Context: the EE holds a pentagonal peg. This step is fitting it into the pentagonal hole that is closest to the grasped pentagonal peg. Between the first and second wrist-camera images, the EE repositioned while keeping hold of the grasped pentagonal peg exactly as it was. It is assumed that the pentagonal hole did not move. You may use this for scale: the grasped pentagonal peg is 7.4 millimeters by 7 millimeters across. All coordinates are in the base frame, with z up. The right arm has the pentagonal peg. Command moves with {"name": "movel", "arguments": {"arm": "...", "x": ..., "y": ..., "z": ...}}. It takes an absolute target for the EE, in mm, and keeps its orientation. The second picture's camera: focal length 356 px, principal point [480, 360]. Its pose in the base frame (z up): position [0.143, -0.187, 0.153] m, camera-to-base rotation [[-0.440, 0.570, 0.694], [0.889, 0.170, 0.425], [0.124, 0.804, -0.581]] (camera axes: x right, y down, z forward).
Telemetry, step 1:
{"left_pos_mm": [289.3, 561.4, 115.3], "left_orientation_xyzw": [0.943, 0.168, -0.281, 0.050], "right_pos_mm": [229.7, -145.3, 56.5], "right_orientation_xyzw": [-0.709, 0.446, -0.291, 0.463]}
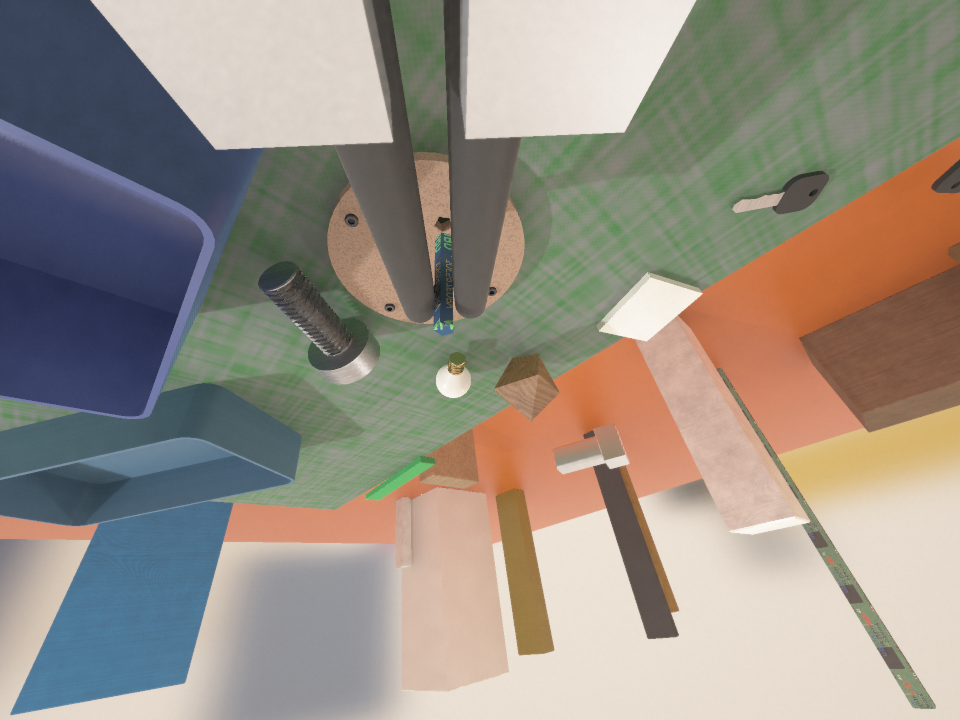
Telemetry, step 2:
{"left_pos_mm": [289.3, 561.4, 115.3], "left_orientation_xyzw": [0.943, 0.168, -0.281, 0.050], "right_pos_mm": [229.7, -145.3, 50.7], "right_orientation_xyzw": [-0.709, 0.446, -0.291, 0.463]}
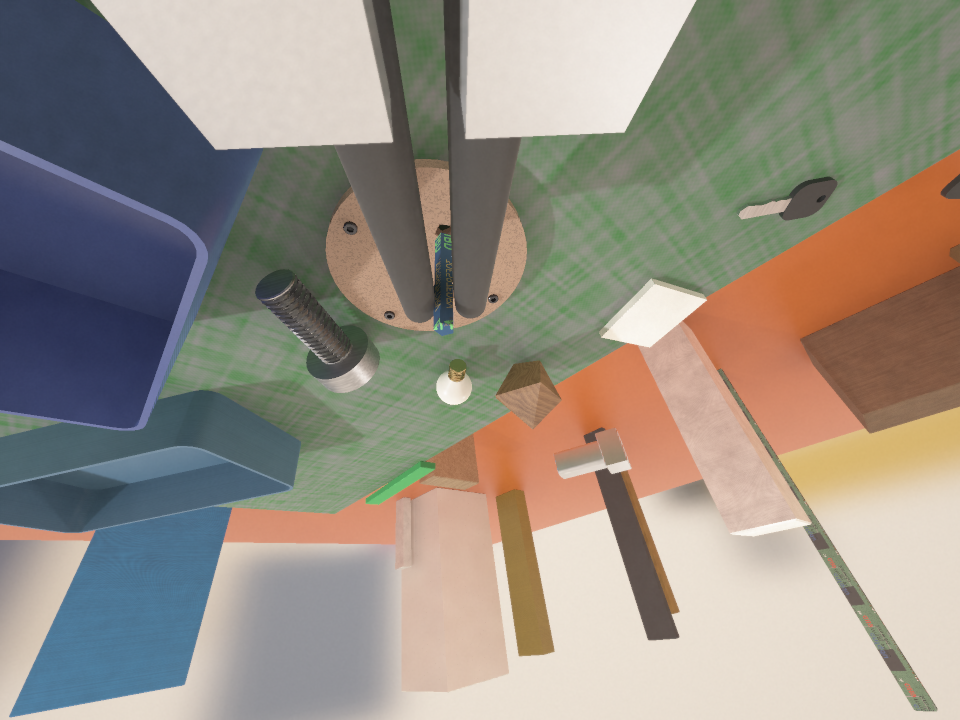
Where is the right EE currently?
[229.7, -145.3, 50.7]
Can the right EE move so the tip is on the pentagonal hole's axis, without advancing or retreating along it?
{"name": "movel", "arguments": {"arm": "right", "x": 232.4, "y": -143.5, "z": 50.7}}
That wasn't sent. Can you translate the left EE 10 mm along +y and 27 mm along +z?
{"name": "movel", "arguments": {"arm": "left", "x": 289.3, "y": 571.4, "z": 142.3}}
